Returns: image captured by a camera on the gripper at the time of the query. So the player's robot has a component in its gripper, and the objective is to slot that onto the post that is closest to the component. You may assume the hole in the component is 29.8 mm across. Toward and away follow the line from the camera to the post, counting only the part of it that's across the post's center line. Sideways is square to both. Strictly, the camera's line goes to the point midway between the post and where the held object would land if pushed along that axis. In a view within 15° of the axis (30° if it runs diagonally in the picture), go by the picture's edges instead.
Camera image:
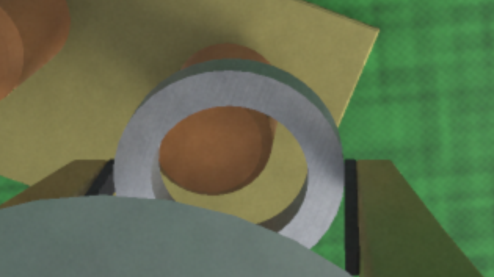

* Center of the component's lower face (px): (234, 160)
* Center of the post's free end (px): (207, 144)
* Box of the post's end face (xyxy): [154, 94, 261, 192]
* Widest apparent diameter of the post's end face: 108 px
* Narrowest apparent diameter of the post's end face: 97 px
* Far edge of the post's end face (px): (191, 189)
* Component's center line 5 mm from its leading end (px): (231, 173)
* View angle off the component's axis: 29 deg
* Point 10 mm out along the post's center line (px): (197, 169)
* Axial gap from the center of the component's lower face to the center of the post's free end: 3.2 mm
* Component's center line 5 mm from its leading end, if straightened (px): (229, 173)
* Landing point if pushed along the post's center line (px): (236, 153)
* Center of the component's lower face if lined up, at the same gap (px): (204, 151)

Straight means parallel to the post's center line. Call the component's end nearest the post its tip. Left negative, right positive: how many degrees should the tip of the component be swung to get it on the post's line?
3°
